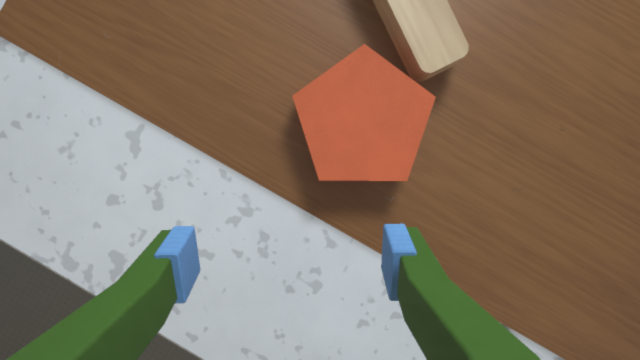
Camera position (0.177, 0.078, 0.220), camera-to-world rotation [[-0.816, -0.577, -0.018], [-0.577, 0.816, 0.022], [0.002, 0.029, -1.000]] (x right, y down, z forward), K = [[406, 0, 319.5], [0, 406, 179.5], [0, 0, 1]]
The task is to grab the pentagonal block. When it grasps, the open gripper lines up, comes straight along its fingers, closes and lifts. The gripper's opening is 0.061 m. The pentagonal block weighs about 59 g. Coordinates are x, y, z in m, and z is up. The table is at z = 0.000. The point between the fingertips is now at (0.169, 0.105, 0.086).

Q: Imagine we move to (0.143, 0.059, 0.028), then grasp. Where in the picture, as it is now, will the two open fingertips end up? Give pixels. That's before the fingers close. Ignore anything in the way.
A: (335, 177) and (464, 175)

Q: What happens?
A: The fingers miss it, and close on air.
